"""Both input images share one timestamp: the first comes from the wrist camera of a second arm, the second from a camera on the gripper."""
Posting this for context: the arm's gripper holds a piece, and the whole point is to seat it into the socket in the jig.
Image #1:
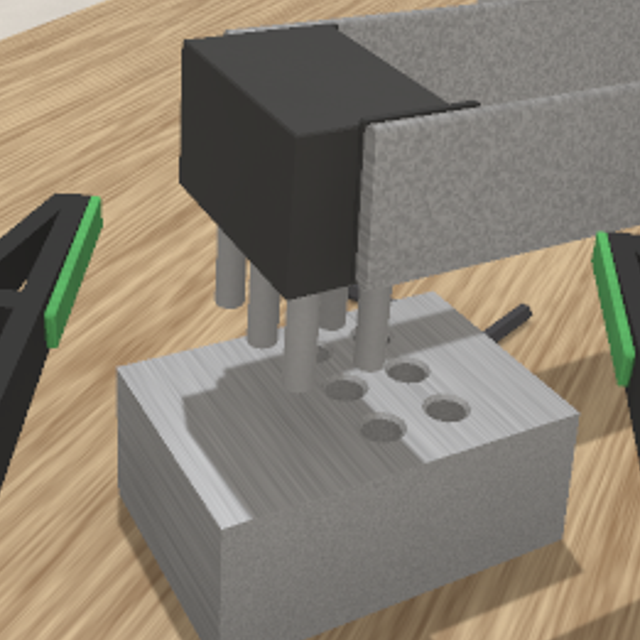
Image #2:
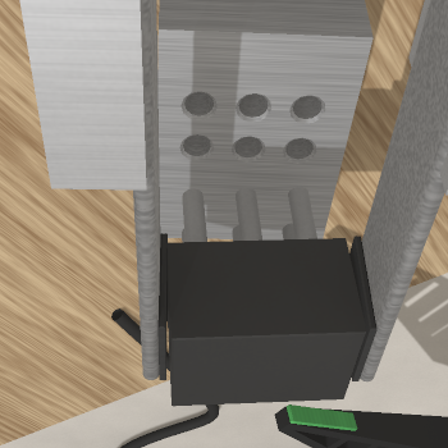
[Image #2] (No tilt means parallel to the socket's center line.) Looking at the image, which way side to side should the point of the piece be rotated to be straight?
Right
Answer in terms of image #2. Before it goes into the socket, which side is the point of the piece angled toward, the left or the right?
It's angled toward the left.
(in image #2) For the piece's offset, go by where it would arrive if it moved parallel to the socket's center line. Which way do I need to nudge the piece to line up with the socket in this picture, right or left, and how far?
Right, 2.9 mm
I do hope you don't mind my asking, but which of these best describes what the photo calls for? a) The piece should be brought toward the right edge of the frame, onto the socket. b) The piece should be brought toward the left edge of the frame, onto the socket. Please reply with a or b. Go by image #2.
a
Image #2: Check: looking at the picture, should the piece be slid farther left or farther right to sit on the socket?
Farther right
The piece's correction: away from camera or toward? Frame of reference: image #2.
Toward the camera.
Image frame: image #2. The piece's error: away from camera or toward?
Away from the camera.
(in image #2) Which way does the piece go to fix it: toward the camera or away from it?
Toward the camera, 14.5 mm.
